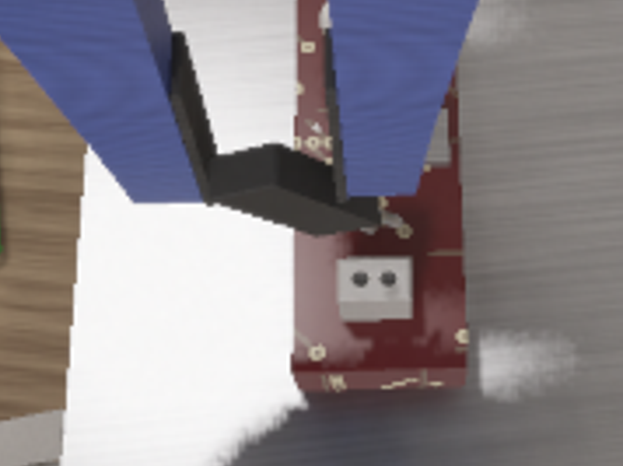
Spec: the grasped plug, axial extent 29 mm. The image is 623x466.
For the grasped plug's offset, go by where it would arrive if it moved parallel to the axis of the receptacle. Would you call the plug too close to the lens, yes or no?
No

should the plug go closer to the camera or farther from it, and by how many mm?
closer to the camera, 2 mm

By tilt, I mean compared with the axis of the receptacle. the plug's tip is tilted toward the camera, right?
no

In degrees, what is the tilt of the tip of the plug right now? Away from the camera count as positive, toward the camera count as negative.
+6.4°

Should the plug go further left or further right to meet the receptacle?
left

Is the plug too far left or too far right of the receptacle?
right

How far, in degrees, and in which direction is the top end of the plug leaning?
27.8° to the left

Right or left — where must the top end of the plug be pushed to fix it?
It must be pushed to the right.
